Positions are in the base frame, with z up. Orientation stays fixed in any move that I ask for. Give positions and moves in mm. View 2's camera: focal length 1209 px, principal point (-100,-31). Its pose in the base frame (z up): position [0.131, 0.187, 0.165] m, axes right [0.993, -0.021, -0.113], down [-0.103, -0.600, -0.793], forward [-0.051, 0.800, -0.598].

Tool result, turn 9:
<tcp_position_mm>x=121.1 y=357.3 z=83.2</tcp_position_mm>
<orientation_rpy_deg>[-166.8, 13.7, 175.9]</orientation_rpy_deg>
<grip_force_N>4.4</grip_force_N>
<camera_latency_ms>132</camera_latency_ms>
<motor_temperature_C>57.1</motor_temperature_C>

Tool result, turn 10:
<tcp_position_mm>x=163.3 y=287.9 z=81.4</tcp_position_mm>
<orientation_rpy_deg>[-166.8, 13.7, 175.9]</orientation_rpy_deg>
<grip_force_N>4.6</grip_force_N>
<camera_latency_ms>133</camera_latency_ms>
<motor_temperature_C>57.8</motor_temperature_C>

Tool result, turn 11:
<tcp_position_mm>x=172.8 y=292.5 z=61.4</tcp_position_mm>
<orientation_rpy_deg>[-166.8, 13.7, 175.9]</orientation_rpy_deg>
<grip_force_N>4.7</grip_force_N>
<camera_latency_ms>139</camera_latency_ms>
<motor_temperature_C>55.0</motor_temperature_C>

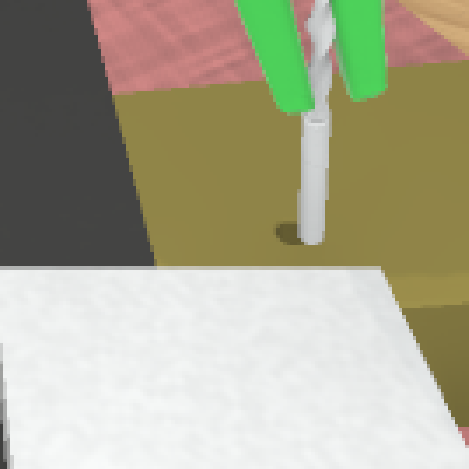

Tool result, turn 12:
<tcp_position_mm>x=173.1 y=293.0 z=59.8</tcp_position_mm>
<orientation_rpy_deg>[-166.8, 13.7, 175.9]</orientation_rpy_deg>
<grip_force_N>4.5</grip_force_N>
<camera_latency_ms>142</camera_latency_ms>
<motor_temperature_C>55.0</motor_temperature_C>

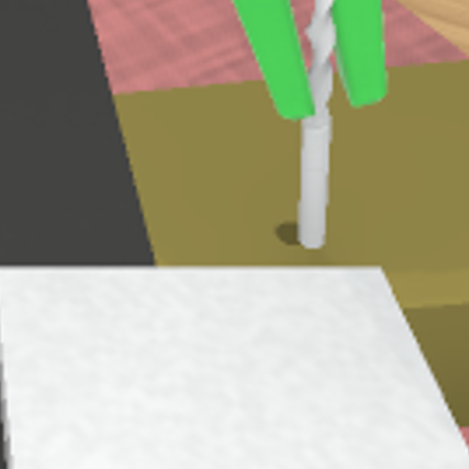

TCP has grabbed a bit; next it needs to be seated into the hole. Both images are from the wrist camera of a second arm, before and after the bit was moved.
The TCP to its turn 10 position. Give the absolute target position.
x=163.3 y=287.9 z=81.4
